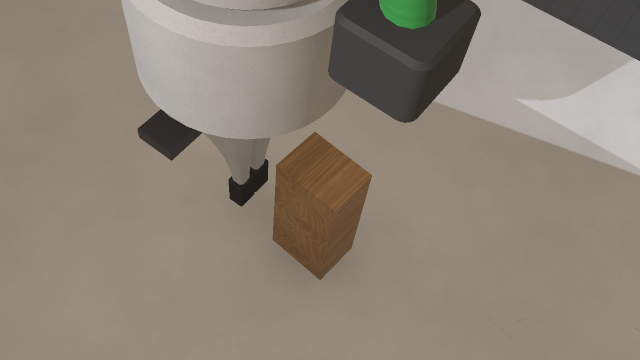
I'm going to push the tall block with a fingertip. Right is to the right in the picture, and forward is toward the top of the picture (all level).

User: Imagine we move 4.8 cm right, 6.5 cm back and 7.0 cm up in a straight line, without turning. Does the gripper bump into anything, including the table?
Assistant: Yes.
